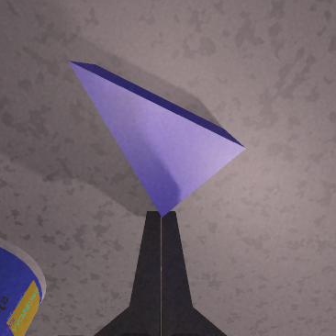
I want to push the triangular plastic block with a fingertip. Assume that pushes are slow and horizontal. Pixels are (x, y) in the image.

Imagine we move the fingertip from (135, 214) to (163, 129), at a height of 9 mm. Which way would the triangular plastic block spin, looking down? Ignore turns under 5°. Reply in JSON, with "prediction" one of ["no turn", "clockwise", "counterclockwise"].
{"prediction": "counterclockwise"}
